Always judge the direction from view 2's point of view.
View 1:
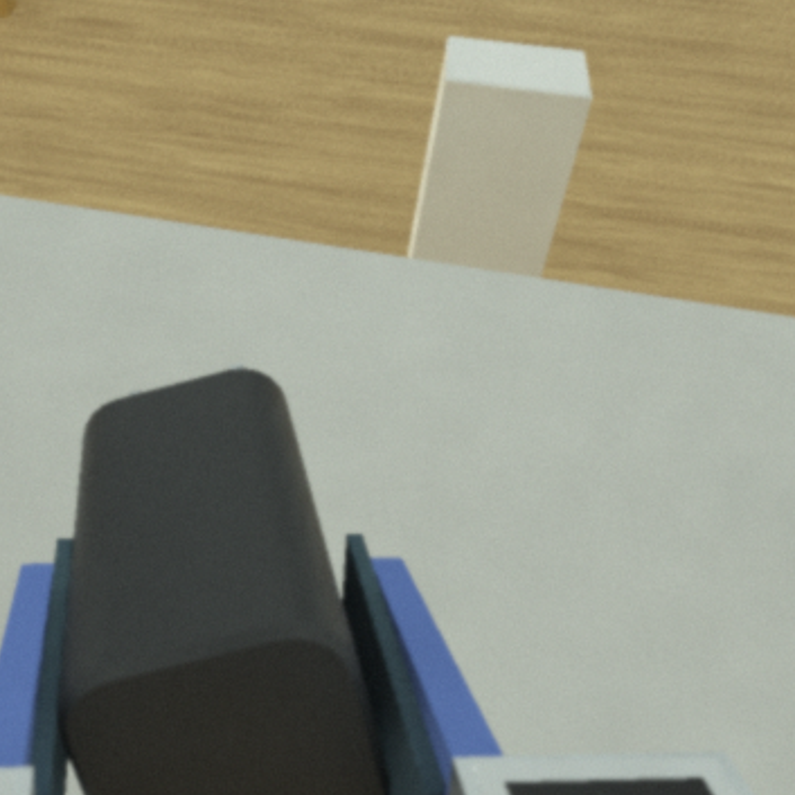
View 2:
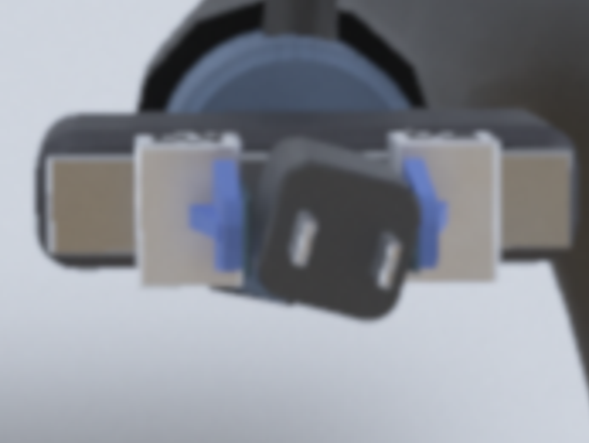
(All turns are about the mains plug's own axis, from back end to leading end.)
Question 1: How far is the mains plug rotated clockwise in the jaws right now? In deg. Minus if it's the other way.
16
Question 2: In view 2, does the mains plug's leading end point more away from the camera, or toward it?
toward
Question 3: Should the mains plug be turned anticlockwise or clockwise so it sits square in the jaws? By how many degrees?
16° anticlockwise
